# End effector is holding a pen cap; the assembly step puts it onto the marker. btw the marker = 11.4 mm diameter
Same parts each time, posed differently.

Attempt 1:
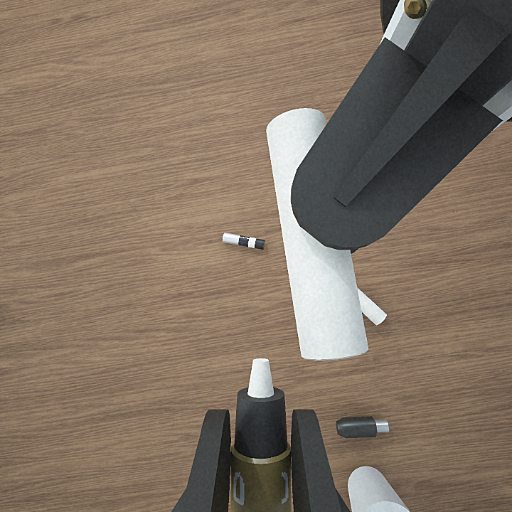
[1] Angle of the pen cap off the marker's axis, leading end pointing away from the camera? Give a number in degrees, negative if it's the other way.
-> -1
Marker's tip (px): (260, 360)
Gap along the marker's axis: 1 mm

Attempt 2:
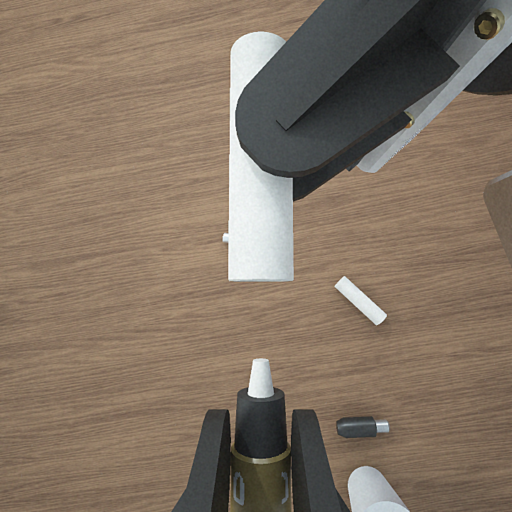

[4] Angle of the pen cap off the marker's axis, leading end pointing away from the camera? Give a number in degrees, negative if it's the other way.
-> 0
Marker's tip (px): (260, 360)
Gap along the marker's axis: 17 mm

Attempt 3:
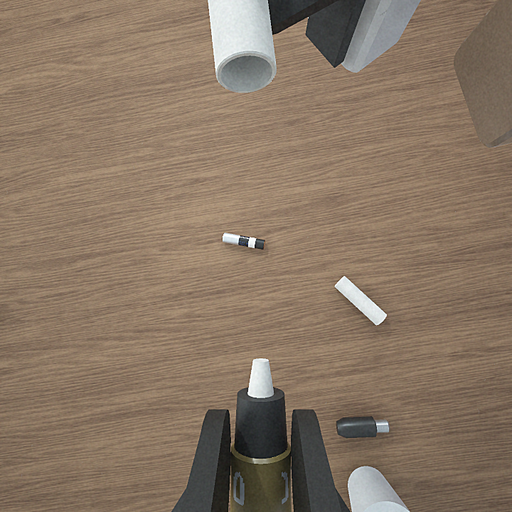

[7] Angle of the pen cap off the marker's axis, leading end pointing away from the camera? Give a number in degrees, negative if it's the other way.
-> 0
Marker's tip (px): (260, 360)
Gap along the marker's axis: 67 mm

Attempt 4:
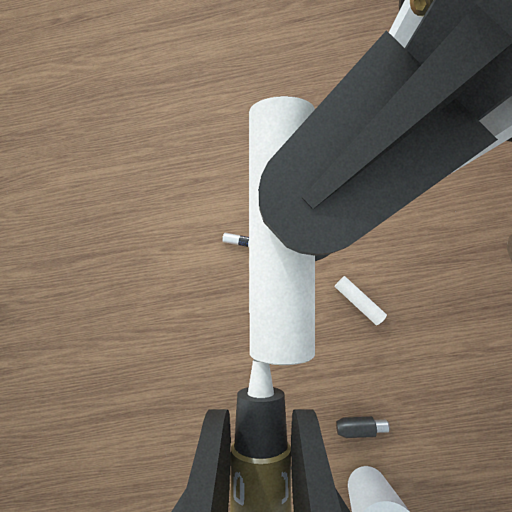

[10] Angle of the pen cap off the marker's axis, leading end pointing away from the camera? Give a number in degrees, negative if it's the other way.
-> 6
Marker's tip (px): (260, 360)
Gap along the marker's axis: 1 mm

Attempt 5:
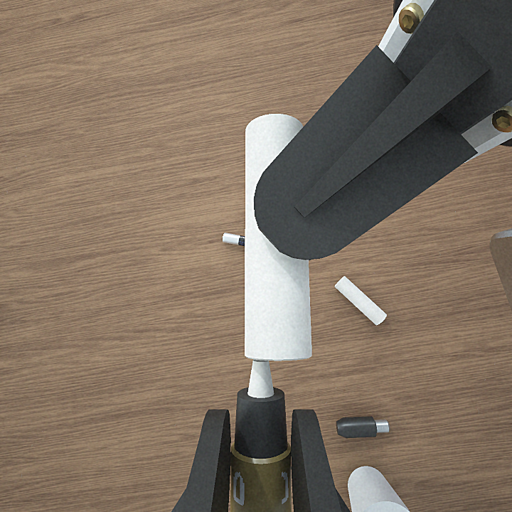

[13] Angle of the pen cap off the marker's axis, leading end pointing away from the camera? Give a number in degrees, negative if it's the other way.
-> -5
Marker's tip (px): (260, 360)
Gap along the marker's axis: 1 mm

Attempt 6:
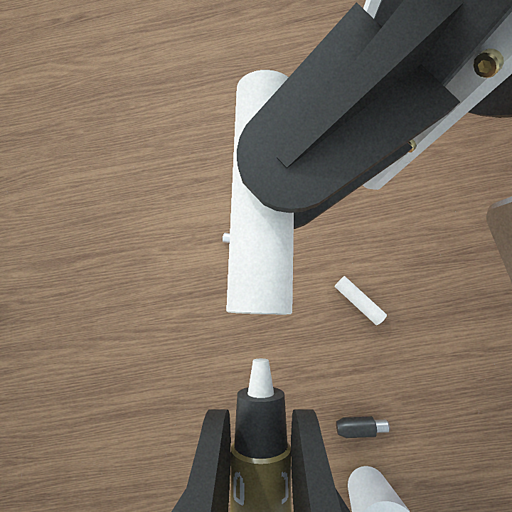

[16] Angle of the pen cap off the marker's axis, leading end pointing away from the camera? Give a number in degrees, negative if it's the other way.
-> -3
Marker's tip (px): (260, 360)
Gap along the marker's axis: 10 mm

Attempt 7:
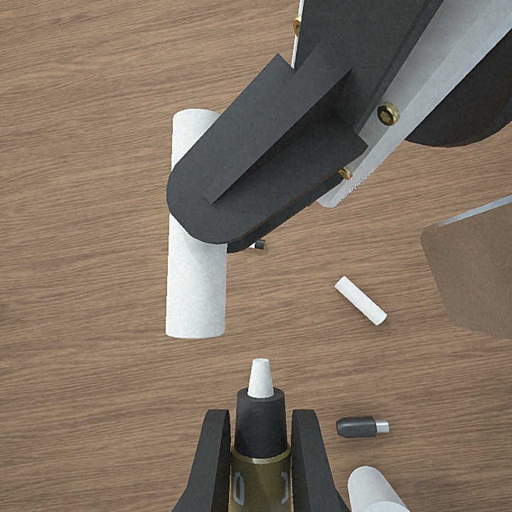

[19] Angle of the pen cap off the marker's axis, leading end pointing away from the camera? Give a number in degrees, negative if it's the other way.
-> 3
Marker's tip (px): (260, 360)
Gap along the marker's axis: 4 mm

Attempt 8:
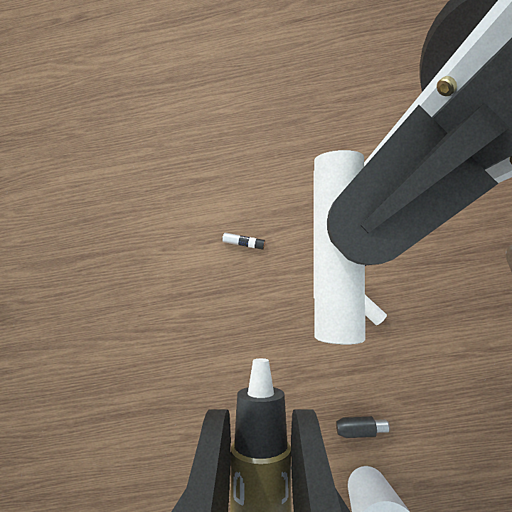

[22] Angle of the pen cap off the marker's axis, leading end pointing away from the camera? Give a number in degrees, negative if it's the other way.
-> 4
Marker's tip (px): (260, 360)
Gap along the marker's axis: 1 mm
